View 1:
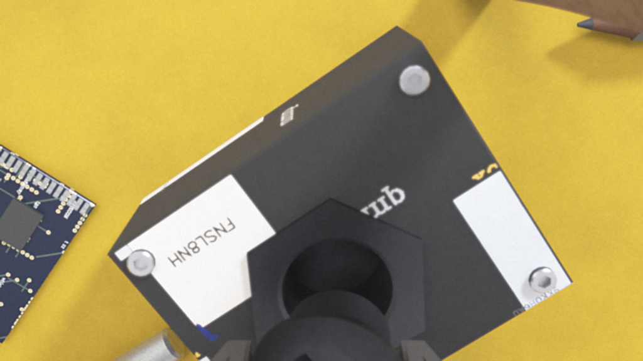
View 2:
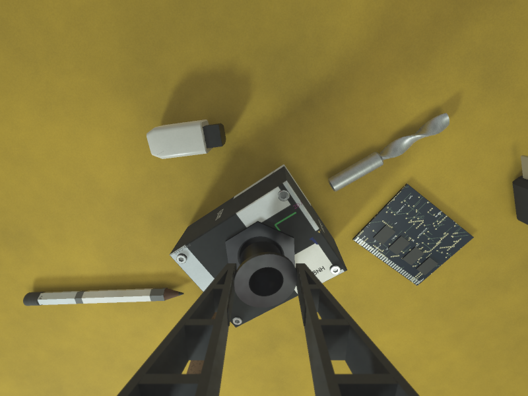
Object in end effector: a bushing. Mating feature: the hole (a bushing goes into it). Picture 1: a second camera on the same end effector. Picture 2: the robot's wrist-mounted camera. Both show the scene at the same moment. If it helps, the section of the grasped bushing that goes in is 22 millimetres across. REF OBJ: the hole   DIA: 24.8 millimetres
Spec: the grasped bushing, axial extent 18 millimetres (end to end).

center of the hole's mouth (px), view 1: (337,293)
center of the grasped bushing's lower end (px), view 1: (338,337)
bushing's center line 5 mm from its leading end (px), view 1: (335,350)
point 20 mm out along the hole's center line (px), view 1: (343,341)
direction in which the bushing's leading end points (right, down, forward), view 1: [0.15, -0.29, 0.94]
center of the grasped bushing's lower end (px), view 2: (260,259)
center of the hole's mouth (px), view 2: (260,257)
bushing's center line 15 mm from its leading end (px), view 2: (265,277)
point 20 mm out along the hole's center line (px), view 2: (259,279)
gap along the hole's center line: 10 mm
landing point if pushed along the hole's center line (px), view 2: (261,249)
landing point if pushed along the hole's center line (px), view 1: (335,313)

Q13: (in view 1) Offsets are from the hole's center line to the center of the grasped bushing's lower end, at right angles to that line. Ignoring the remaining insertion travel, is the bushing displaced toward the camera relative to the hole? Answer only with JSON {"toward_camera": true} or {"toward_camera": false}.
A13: {"toward_camera": false}

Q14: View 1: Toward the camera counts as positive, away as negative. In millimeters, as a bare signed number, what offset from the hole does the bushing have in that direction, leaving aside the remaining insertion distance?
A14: -5

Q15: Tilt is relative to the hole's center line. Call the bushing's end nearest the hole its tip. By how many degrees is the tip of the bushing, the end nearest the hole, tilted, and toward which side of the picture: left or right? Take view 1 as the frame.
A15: 10.4° to the right

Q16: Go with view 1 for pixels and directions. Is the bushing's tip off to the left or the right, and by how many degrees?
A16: The right, 10.4°

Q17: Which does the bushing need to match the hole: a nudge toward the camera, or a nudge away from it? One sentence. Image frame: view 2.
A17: It needs a nudge away from the camera.

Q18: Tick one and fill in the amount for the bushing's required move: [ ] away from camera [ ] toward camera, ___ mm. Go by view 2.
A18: Away from camera, 5 mm
